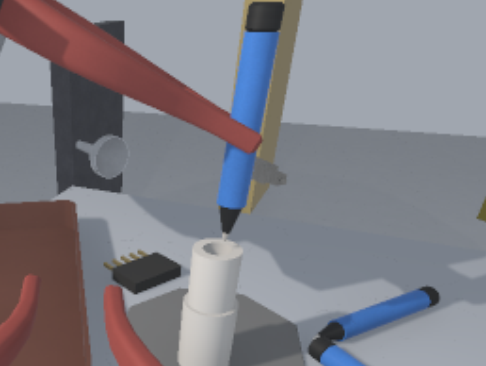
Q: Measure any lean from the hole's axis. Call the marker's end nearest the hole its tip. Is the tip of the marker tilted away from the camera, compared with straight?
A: No
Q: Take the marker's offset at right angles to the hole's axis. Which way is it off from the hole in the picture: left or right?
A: Right
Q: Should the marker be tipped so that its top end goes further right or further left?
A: left
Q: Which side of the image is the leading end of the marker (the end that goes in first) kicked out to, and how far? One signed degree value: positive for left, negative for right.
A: 2°
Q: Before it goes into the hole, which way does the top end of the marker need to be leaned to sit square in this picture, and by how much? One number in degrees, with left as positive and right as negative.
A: 2°
